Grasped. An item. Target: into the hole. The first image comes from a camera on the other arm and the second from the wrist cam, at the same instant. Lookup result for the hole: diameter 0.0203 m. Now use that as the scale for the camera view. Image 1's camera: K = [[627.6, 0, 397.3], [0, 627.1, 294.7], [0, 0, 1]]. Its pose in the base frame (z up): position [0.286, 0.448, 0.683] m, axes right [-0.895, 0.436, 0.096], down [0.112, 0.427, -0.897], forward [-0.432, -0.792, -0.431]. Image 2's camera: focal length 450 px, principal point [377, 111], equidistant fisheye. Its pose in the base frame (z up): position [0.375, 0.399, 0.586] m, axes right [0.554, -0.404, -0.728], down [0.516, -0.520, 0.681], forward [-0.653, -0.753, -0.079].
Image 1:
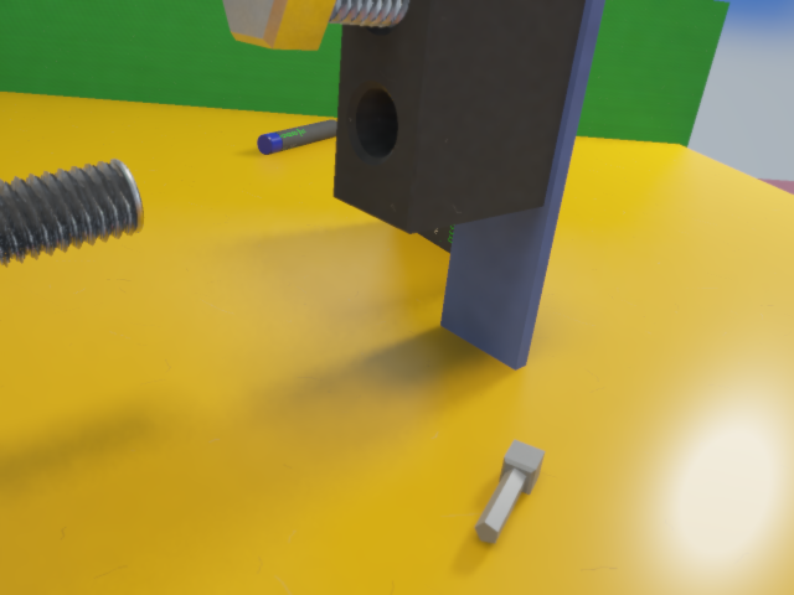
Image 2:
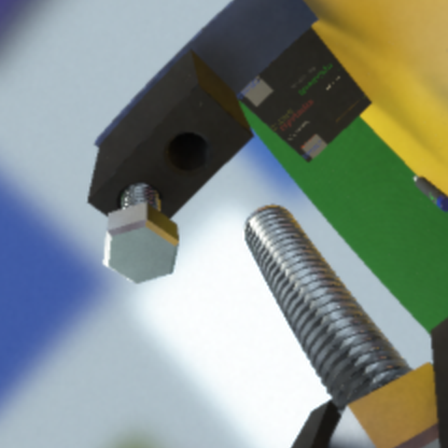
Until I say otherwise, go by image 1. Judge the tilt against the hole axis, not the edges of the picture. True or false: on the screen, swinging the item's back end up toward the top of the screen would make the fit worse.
False
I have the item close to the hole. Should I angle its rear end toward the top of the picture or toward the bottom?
Top
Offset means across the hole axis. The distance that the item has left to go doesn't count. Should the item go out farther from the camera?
No
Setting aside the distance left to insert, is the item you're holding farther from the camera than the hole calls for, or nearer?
Farther
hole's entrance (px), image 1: [371, 123]
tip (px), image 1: [128, 196]
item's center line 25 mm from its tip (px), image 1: [22, 219]
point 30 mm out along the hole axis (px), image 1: [282, 129]
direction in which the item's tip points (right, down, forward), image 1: [0.75, -0.31, 0.59]
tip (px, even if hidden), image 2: [268, 227]
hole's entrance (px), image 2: [188, 153]
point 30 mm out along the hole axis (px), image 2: [194, 186]
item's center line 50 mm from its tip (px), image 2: [325, 318]
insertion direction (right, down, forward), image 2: [-0.43, -0.37, 0.82]
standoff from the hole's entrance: 66 mm
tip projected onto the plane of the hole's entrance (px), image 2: [236, 146]
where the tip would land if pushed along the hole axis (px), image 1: [338, 171]
